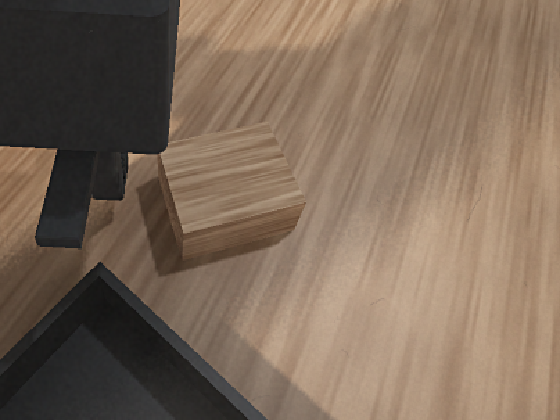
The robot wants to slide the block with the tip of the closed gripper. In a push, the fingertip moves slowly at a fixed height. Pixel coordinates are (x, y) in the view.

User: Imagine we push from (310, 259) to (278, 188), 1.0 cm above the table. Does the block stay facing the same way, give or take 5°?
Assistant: No.

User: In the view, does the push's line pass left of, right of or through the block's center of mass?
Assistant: Right of it

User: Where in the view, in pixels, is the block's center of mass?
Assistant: (226, 188)

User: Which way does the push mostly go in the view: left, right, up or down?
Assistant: up
